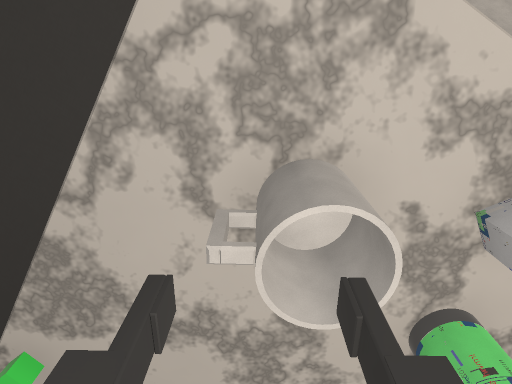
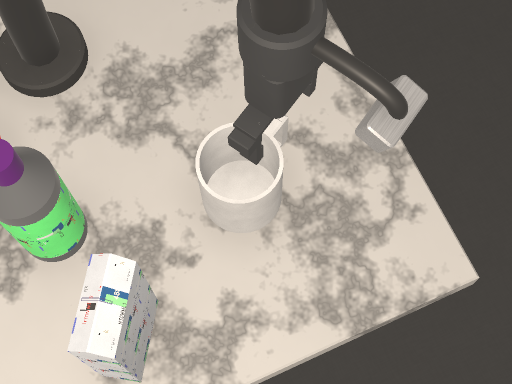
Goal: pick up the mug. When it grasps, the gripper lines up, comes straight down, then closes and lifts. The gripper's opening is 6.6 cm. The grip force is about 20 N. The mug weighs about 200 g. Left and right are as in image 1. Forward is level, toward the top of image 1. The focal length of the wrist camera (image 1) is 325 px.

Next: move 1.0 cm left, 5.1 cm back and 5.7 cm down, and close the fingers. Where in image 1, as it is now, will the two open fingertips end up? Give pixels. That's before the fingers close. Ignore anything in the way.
(188, 300) and (294, 302)

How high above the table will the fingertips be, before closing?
6.3 cm

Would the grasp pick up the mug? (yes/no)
no

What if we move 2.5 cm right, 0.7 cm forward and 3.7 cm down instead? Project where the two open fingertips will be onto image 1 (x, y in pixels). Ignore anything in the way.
(240, 233) and (371, 235)

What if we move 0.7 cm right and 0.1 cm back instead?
(191, 294) and (354, 296)

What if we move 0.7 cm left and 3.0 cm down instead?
(176, 253) and (310, 254)

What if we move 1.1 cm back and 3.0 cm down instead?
(191, 271) and (322, 273)

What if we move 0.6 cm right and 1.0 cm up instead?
(185, 309) and (360, 312)

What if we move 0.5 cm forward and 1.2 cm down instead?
(180, 265) and (333, 267)

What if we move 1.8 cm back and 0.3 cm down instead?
(180, 322) and (332, 325)

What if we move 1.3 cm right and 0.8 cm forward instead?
(205, 275) and (372, 278)
